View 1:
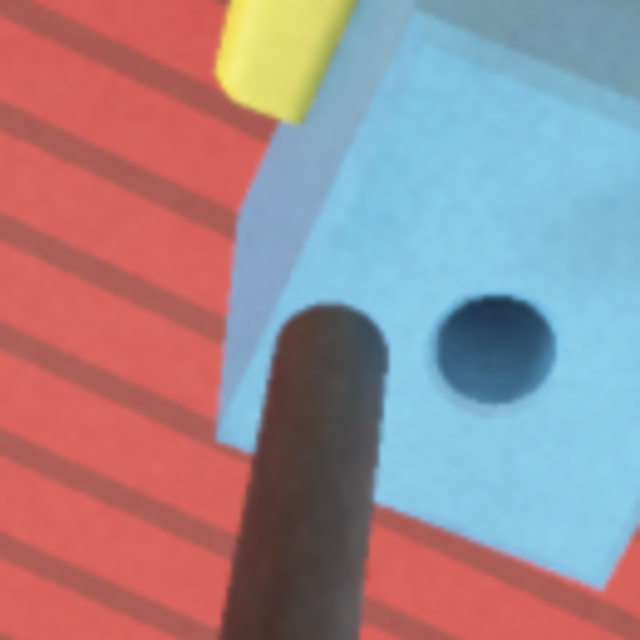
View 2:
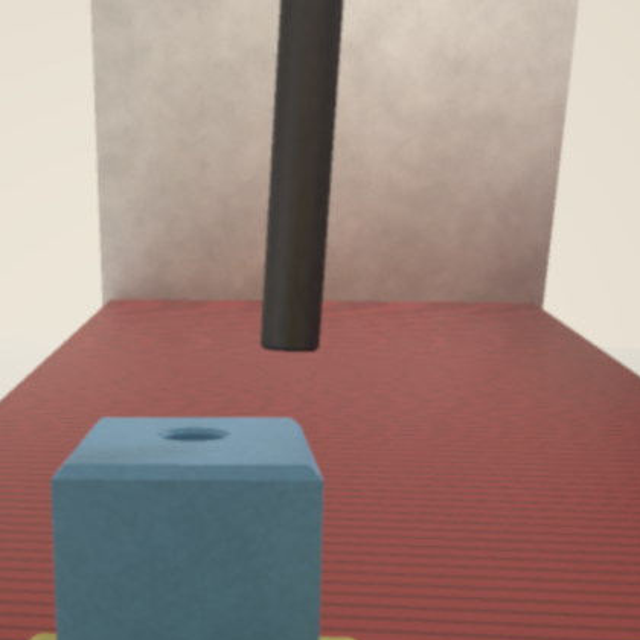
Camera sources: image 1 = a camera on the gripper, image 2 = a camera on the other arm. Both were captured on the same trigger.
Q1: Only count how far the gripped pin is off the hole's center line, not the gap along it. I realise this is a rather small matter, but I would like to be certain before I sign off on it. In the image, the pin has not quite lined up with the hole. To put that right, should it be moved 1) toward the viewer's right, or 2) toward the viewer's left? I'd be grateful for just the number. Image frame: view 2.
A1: 2
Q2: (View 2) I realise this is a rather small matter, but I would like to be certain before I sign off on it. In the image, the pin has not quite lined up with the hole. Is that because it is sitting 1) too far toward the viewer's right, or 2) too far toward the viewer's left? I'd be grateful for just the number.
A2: 1
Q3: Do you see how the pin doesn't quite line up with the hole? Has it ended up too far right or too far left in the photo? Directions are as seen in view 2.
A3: It's ended up too far right.
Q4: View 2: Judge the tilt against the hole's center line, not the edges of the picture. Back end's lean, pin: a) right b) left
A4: a
